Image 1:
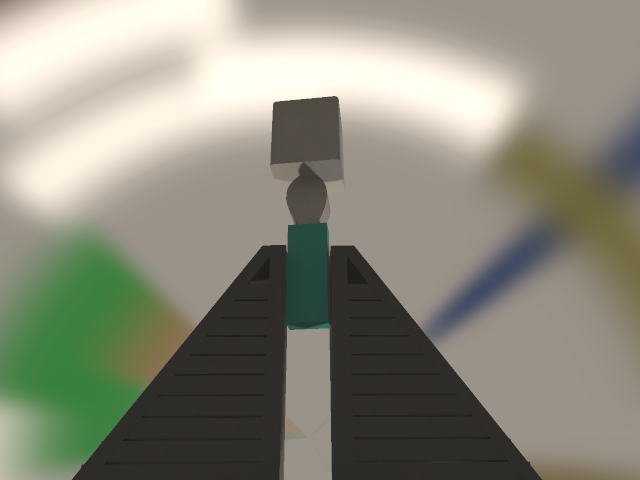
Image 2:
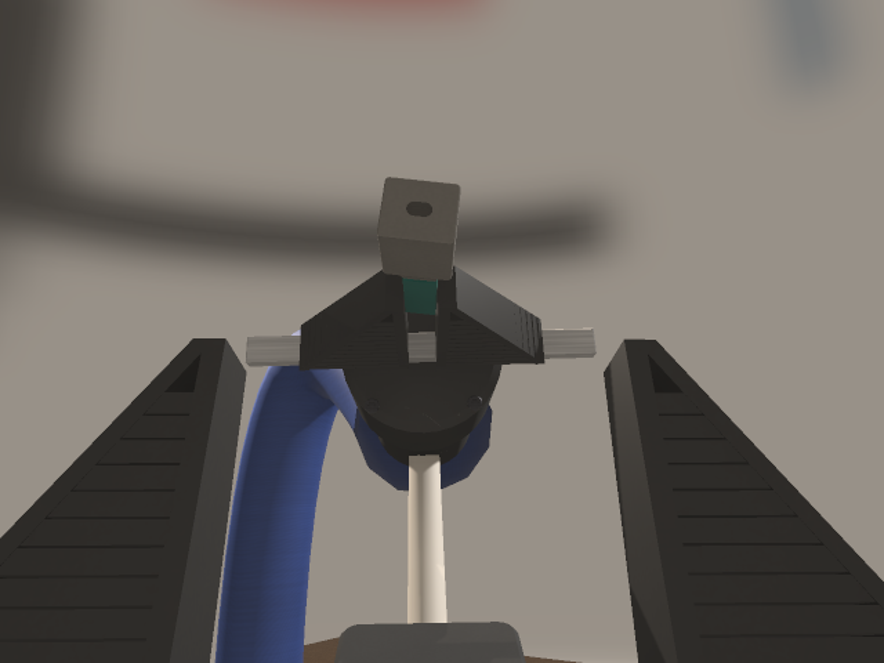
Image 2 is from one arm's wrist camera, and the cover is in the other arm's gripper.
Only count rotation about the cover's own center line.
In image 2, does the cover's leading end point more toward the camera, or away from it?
toward
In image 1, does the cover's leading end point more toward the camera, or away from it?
away
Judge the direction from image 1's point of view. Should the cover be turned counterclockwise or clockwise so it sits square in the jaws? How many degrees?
clockwise, 8°
